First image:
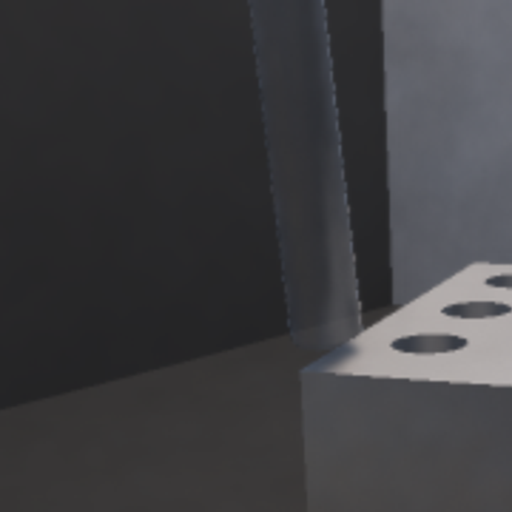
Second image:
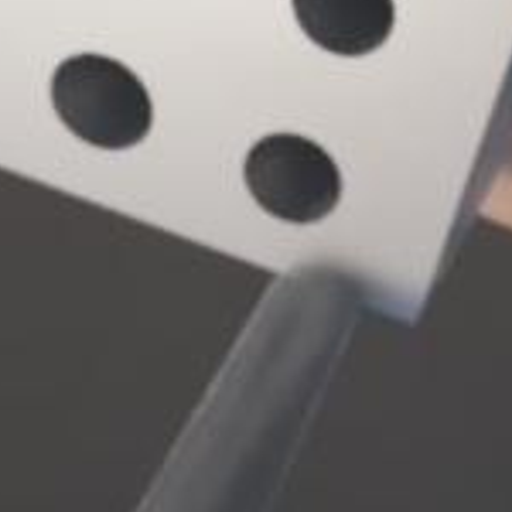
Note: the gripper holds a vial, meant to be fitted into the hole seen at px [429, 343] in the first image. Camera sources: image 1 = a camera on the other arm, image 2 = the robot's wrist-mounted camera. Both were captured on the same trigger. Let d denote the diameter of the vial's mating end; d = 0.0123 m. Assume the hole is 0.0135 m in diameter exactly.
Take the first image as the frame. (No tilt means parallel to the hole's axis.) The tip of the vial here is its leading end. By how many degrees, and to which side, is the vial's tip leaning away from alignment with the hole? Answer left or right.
4 degrees, right

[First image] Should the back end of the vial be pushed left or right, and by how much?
Right, 4°

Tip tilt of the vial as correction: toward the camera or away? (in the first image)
As correction, the tip should be tilted 3° toward the camera.

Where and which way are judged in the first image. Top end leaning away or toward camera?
toward

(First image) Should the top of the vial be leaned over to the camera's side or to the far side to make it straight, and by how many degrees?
To the far side, 3 degrees.

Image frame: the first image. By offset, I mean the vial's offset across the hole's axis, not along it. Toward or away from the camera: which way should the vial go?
Away from the camera

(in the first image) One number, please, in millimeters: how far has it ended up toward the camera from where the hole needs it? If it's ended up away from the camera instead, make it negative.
+1.1 mm

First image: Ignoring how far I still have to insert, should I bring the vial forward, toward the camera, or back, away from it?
I should bring it back.

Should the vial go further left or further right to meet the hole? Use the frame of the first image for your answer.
right

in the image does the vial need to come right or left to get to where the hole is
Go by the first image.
right

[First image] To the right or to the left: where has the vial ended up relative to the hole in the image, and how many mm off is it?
To the left, 17.4 mm
